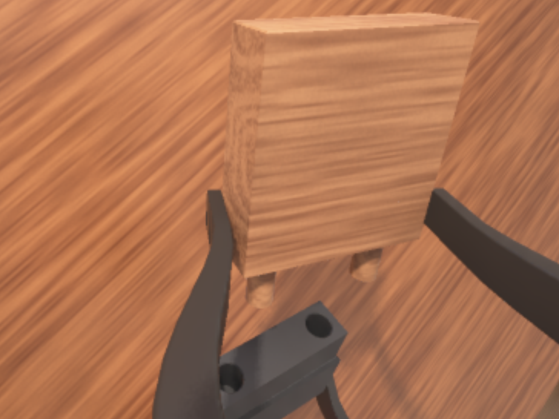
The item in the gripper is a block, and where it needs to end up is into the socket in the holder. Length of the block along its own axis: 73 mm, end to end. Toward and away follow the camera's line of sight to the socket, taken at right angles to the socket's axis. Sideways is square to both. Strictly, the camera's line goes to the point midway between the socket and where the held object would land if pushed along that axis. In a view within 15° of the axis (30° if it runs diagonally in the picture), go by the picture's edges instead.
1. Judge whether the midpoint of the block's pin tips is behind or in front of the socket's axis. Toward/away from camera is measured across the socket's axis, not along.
behind
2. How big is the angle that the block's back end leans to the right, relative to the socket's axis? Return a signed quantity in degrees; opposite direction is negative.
-8
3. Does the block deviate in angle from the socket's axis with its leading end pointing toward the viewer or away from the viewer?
toward
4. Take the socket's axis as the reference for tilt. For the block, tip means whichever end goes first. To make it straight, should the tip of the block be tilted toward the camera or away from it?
The tip should be tilted 14° away from the camera.
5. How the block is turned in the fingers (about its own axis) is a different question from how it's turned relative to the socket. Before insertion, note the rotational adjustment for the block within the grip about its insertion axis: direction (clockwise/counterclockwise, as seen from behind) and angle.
Clockwise, 16°
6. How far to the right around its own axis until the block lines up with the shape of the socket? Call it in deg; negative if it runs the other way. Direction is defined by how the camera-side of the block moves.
10
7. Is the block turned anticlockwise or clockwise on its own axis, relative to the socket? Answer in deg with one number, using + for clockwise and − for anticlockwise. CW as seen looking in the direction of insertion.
10
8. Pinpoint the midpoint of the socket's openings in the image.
[276, 349]
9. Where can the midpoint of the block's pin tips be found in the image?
[312, 287]
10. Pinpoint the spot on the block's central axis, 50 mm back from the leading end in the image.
[340, 120]
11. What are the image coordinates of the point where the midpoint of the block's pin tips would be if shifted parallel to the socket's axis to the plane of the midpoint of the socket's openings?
[297, 326]
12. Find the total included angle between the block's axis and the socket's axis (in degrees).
16°
